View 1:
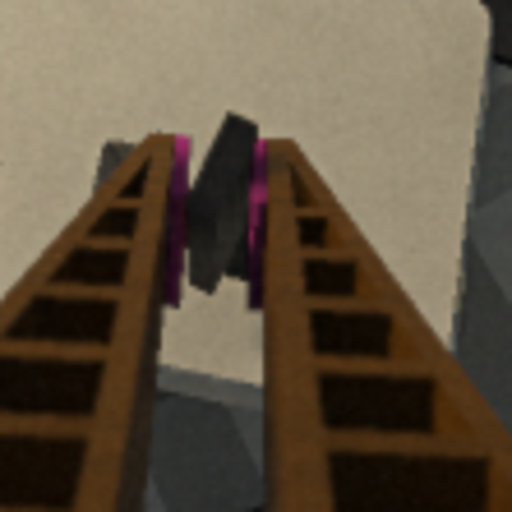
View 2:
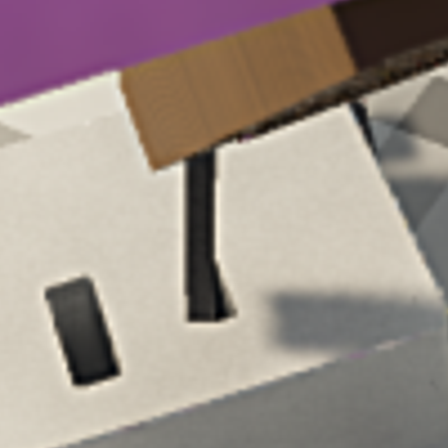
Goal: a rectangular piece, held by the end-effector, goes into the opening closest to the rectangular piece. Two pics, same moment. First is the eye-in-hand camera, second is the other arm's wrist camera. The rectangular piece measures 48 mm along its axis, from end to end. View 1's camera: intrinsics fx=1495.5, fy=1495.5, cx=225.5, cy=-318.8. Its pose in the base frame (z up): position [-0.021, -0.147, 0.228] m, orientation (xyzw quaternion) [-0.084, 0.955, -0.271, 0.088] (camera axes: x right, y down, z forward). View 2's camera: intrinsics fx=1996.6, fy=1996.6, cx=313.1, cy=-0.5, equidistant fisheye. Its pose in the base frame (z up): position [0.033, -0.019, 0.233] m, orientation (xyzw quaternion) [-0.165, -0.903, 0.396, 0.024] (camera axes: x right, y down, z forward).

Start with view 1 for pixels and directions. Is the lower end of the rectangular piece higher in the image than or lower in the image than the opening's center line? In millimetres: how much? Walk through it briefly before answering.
Tip at (217, 251), opening at (245, 236)
Gap along the axis ≈ 4.7 mm
Pushed straight in, it lands at (222, 259)
Its miss has a component of 22.0 px down in the image
Scale that way ≈ 8.06 px/mm
Offset = 22.0 / 8.06 = 2.7 mm
Answer: 2.7 mm lower
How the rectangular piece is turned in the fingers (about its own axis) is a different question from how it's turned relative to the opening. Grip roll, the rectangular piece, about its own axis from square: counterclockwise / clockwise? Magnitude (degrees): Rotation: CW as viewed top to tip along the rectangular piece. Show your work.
Across its tip, its midline runs from (204, 245) to (230, 258)
Square in the fingers, that would run from (203, 251) to (231, 252)
So it's rolled about 23° clockwise
Answer: 23° clockwise
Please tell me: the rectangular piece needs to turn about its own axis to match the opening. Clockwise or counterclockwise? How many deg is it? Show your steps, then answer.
Across its tip, its midline runs from (204, 245) to (230, 258)
Matched to the opening, that would run from (203, 248) to (231, 254)
So it's rolled about 14° clockwise
Answer: 14° counterclockwise
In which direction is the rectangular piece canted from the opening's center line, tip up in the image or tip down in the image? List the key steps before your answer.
Tip at (217, 251)
30 mm back along its center line: (220, 202)
If it were straight, that would be at (183, 193)
The difference has a component of 9.8 px down in the image
At about 9.37 px/mm, that's 9.8 / 9.37 = 1.0 mm
Its top leans asin(1.0 / 30) = 2° that way, so its tip points up in the image
Answer: up
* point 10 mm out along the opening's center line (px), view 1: (236, 219)
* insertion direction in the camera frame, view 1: [0.12, 0.53, 0.84]
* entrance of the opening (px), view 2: (212, 290)
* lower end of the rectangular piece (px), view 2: (198, 292)
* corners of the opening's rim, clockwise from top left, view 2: (187, 266), (215, 257), (239, 315), (209, 324)
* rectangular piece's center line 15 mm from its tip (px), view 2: (199, 214)
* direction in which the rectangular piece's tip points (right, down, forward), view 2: [-0.05, 0.75, 0.66]
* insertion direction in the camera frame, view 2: [0.09, 0.72, 0.69]
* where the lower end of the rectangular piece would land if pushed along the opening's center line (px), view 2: (203, 314)
